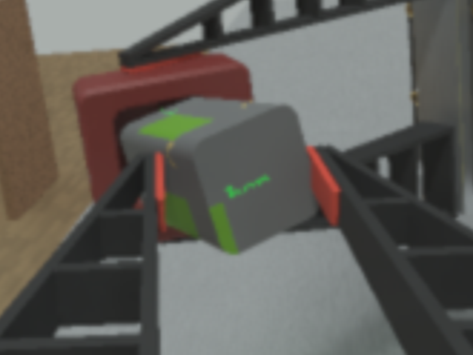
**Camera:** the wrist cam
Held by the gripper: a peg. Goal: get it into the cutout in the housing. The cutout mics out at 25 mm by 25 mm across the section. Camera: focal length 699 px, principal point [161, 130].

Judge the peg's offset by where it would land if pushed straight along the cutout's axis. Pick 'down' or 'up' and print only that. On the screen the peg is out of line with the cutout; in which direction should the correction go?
down

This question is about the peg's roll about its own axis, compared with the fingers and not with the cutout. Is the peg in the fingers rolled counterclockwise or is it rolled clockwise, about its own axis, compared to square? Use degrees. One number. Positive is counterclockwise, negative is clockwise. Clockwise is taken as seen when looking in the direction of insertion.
17

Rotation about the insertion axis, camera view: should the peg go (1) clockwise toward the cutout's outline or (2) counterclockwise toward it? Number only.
1

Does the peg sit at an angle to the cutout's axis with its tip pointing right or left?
Left

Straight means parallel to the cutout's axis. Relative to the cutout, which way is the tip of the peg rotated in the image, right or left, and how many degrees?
Left, 14 degrees

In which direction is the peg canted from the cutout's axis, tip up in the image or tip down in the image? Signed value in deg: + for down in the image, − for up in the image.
8

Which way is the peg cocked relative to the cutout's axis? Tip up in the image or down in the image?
Down

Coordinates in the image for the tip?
[176, 156]

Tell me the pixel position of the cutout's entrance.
[167, 150]

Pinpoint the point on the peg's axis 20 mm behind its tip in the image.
[216, 167]

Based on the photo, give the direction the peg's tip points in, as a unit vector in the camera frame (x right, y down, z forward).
[-0.41, -0.08, 0.91]

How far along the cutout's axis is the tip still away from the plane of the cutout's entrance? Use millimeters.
13.3 mm

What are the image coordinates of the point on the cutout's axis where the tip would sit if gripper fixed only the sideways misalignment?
[177, 164]

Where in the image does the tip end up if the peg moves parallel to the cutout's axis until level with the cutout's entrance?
[166, 142]
